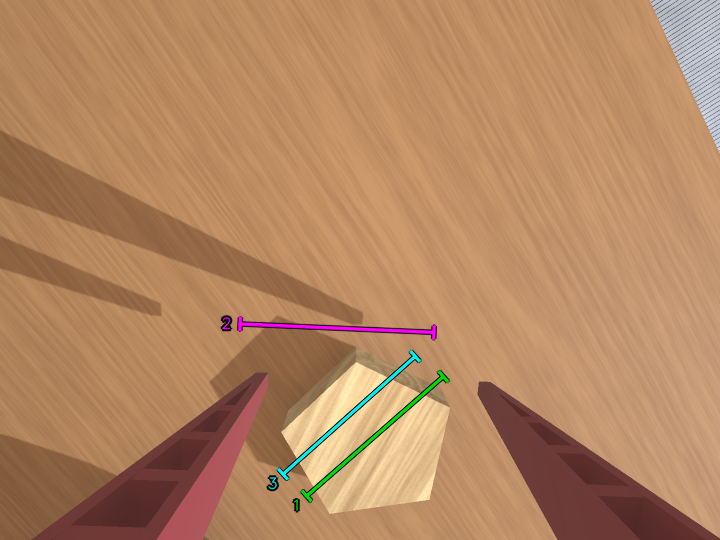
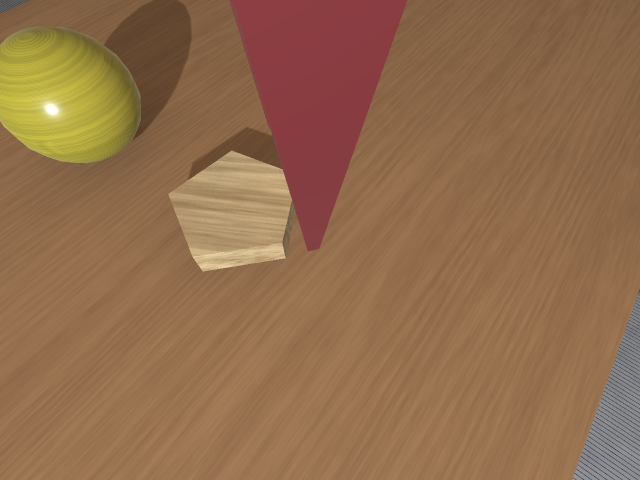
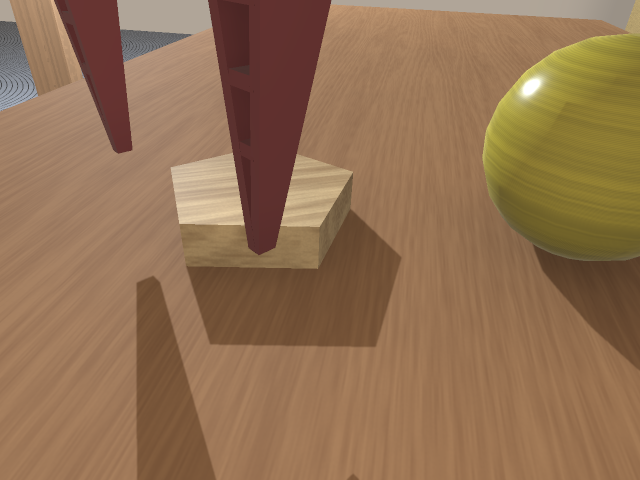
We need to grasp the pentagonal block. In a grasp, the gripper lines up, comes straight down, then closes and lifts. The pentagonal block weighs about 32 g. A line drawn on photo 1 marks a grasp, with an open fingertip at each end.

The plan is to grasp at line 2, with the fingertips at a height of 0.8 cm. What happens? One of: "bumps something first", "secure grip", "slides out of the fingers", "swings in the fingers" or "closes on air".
closes on air

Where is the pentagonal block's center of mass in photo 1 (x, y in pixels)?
(368, 432)
